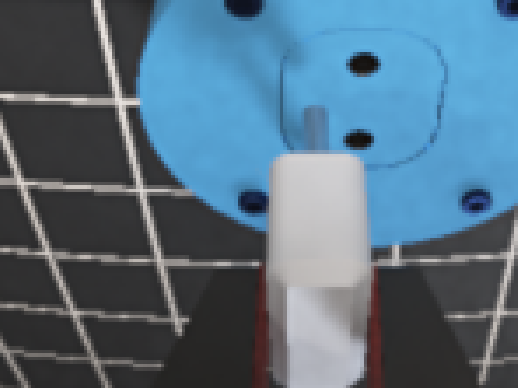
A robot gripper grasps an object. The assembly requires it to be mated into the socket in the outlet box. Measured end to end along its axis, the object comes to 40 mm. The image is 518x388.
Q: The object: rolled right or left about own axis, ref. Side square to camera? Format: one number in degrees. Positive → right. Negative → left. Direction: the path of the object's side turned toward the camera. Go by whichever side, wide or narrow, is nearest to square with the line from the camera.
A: +1

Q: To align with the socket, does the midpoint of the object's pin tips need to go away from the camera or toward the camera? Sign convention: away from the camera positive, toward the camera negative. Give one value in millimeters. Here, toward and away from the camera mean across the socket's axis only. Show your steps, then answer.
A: Tip at (315, 149), socket at (361, 104)
Gap along the axis ≈ 4.4 mm
Pushed straight in, it lands at (315, 131)
Its miss has a component of 26.4 px away from the camera
Scale that way ≈ 3.85 px/mm
Offset = 26.4 / 3.85 = 6.9 mm
Answer: -6.9
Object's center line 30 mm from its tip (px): (317, 289)
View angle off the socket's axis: 45°
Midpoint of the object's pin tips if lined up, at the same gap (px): (362, 122)
